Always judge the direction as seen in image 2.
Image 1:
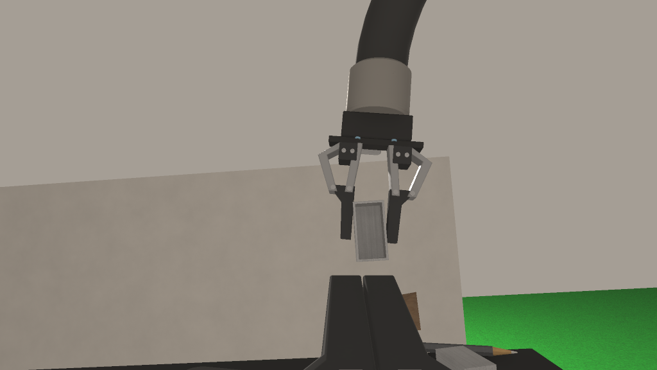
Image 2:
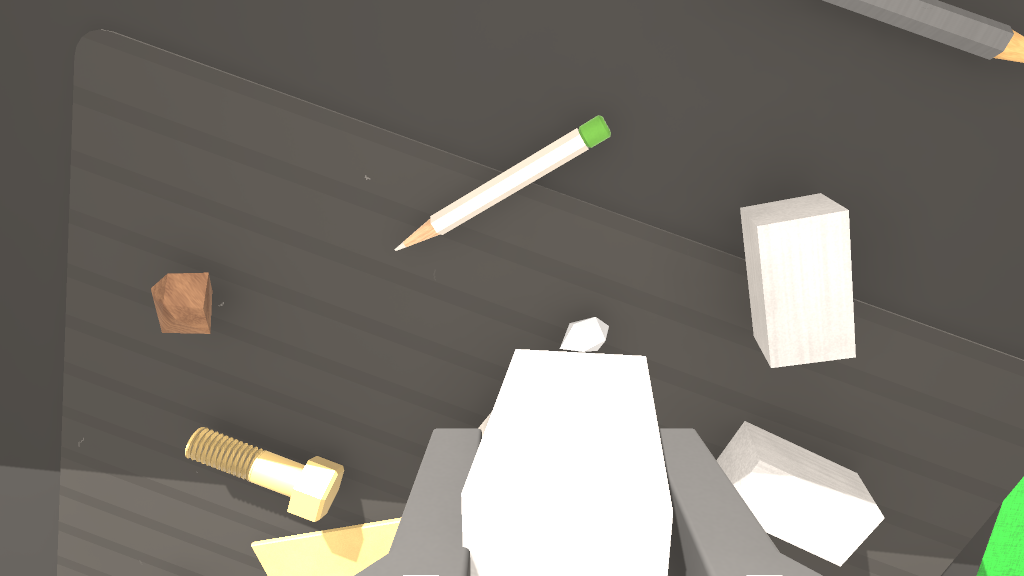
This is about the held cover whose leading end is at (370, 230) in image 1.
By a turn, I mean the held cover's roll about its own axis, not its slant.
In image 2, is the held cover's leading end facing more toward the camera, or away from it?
away
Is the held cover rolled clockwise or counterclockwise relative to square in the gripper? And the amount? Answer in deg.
clockwise, 8°
